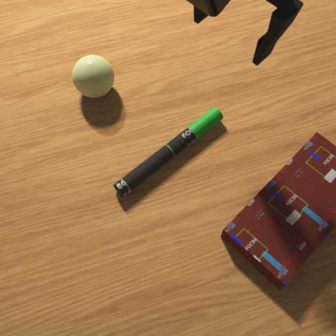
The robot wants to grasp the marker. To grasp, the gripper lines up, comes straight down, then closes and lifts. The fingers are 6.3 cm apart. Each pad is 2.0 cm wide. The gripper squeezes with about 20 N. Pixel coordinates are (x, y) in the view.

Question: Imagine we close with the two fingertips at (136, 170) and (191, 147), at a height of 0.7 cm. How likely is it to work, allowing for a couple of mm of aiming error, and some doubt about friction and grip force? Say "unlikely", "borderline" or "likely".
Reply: unlikely
